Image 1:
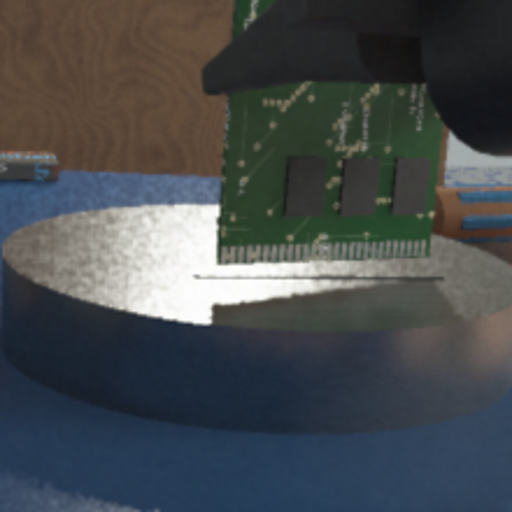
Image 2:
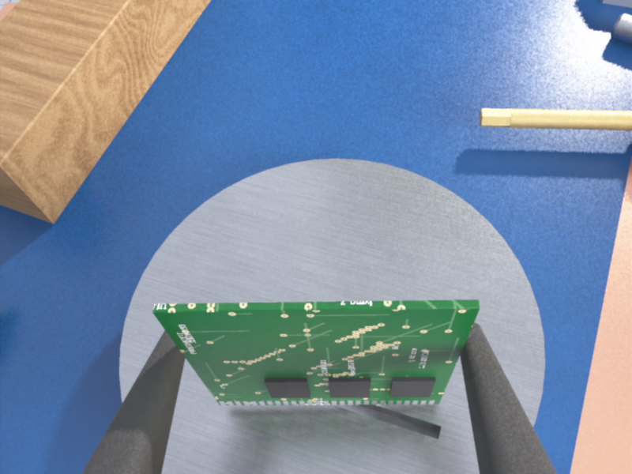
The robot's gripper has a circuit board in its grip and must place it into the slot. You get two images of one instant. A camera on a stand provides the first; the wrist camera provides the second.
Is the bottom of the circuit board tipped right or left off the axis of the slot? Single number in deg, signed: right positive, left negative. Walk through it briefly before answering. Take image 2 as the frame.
Bottom at (328, 401)
50 mm back along its center line: (316, 325)
If it were straight, that would be at (307, 333)
The difference has a component of 9.0 px right
At about 5.53 px/mm, that's 9.0 / 5.53 = 1.6 mm
Its rear end leans asin(1.6 / 50) = 2° that way, so its bottom points left
Answer: -2
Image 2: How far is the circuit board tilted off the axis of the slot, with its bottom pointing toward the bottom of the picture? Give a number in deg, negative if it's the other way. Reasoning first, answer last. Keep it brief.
Bottom at (328, 401)
50 mm back along its center line: (316, 325)
If it were straight, that would be at (307, 333)
The difference has a component of 7.3 px toward the top of the picture
At about 5.27 px/mm, that's 7.3 / 5.27 = 1.4 mm
Its rear end leans asin(1.4 / 50) = 2° that way, so its bottom points toward the bottom of the picture
Answer: 2
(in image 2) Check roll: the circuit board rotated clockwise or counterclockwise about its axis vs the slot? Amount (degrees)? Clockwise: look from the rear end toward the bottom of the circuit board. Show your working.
Across its bottom, its midline runs from (223, 402) to (435, 401)
Matched to the slot, that would run from (231, 369) to (432, 436)
So it's rolled about 19° counterclockwise
Answer: counterclockwise, 19°
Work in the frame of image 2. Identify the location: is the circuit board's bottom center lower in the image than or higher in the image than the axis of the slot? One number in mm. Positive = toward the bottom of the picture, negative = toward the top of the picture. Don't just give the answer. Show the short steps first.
Bottom at (328, 401), slot at (332, 397)
Gap along the axis ≈ 4.3 mm
Pushed straight in, it lands at (329, 406)
Its miss has a component of 8.2 px toward the bottom of the picture
Scale that way ≈ 3.89 px/mm
Offset = 8.2 / 3.89 = 2.1 mm
Answer: 2.1
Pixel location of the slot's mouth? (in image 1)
(322, 278)
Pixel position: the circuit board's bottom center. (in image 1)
(327, 260)
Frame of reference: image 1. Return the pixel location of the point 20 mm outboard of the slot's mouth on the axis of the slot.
(330, 186)
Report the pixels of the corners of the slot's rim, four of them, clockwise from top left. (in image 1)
(191, 275), (442, 277), (447, 280), (194, 279)
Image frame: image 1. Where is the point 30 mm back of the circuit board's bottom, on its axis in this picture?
(340, 119)
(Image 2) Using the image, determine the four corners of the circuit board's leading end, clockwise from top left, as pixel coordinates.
(223, 399), (435, 398), (435, 404), (222, 405)
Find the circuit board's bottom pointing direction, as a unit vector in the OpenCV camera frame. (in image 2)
[0.06, 0.52, 0.86]
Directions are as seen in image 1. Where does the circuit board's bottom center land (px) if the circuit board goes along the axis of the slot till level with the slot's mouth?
(325, 280)
